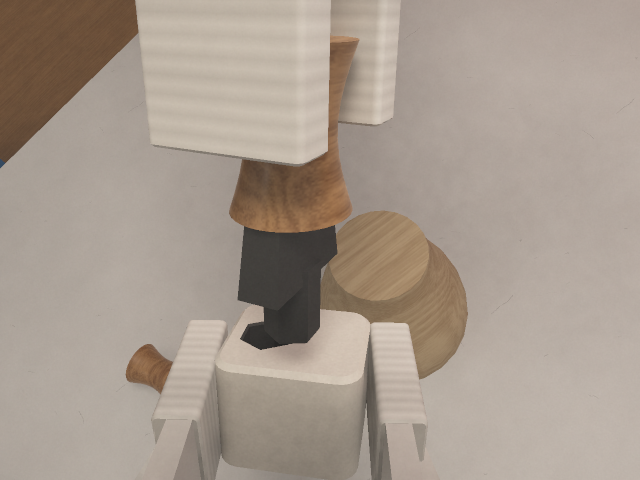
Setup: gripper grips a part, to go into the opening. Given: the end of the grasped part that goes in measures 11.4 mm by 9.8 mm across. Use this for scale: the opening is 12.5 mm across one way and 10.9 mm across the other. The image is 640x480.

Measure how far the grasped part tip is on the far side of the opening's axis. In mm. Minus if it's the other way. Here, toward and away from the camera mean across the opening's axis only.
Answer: -17

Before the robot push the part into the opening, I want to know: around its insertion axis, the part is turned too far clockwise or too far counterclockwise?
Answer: Too far clockwise

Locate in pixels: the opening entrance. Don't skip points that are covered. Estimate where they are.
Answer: (267, 333)

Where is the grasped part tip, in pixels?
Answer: (292, 330)

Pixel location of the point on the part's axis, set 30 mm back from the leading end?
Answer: (291, 191)

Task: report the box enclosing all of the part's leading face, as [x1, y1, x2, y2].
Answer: [267, 318, 317, 344]

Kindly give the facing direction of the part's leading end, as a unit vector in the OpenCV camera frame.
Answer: [-0.02, 0.92, 0.40]

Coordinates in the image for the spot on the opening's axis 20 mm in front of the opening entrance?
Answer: (266, 258)

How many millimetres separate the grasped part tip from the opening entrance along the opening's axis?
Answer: 11 mm

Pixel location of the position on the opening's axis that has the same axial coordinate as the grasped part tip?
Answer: (266, 291)

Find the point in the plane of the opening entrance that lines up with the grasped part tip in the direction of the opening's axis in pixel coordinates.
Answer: (292, 377)
